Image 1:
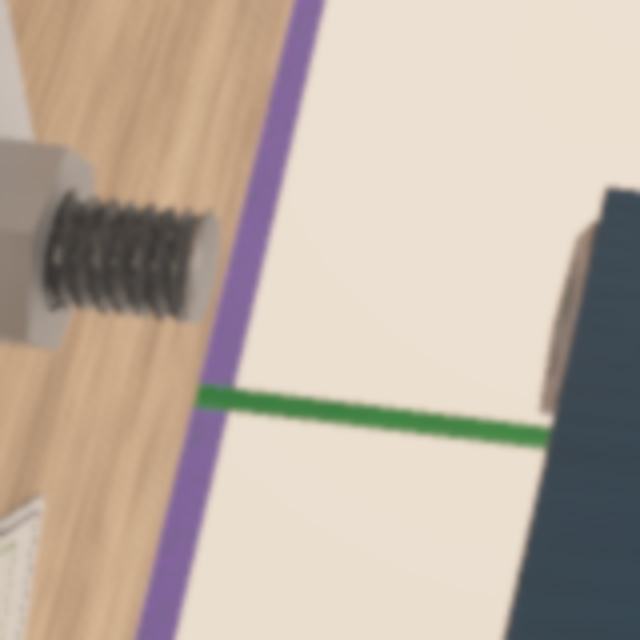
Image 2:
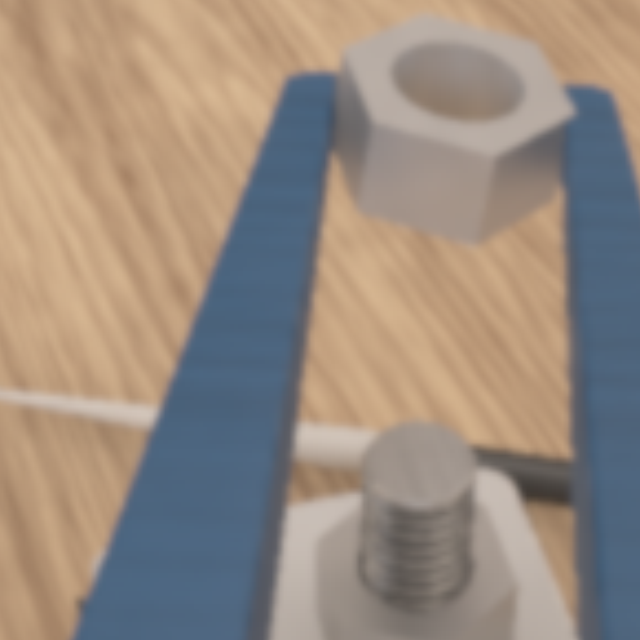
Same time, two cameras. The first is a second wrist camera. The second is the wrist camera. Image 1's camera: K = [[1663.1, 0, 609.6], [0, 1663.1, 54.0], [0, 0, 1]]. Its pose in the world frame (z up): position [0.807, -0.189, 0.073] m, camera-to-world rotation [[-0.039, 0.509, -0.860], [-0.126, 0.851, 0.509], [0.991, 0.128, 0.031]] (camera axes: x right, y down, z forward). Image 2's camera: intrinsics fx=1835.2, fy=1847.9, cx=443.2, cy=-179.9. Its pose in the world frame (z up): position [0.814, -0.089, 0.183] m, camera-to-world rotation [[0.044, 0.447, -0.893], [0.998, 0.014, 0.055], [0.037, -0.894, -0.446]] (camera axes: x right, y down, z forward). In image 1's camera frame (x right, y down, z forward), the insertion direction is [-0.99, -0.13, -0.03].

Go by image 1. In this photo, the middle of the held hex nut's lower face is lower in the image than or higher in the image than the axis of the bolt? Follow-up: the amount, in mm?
lower, 0.5 mm
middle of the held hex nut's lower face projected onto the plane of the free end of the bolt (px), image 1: [207, 273]
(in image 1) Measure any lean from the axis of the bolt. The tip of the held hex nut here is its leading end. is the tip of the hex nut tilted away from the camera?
no
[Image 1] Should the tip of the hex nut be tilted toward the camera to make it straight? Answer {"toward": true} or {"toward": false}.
{"toward": false}
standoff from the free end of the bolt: 36.3 mm
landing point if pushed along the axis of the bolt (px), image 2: [427, 459]
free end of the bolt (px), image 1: [207, 268]
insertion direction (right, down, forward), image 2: [-0.04, 0.89, 0.45]
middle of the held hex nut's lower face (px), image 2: [440, 170]
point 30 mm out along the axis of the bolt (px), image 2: [429, 225]
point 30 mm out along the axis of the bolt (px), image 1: [502, 304]
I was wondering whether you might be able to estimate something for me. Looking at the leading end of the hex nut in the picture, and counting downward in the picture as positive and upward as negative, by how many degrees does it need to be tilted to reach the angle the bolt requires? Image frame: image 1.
+6°
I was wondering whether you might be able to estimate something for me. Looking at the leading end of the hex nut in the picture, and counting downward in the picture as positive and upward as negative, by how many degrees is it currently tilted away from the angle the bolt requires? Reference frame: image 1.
-6°
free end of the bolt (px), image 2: [419, 460]
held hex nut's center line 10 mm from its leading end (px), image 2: [457, 82]
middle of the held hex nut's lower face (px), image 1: [563, 317]
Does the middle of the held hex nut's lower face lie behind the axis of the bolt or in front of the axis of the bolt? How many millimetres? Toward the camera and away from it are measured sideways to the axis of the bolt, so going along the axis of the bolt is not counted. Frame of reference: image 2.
behind, 0.2 mm
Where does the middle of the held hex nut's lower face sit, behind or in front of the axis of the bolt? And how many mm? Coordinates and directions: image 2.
behind, 0.2 mm
